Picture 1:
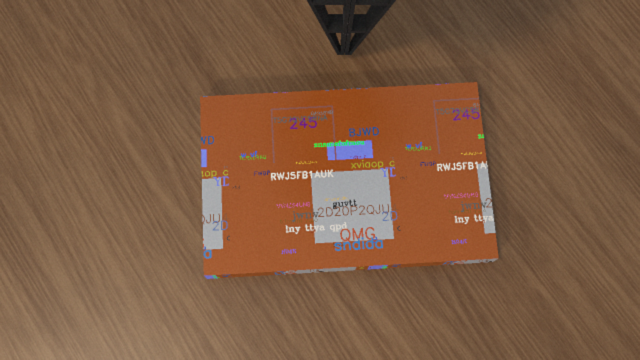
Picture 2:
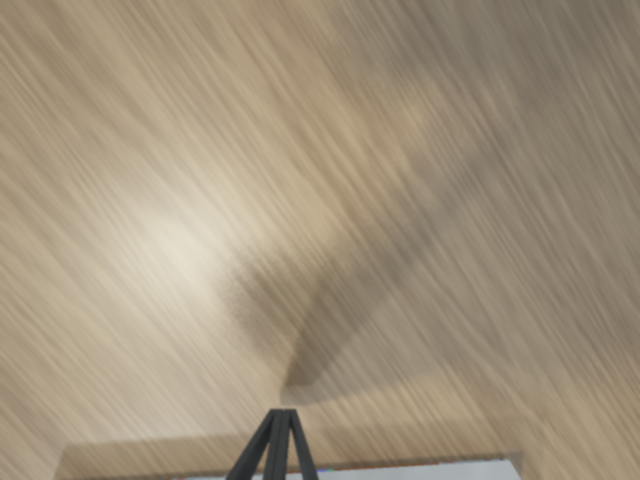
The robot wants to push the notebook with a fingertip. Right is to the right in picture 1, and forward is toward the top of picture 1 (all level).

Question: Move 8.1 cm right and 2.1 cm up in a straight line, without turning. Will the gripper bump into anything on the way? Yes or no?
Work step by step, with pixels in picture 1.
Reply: Path of the gripper's tip: [344, 50] to [514, 32]
Height above the table: 0.6 cm to 2.7 cm
Nothing is in the way.
Answer: No
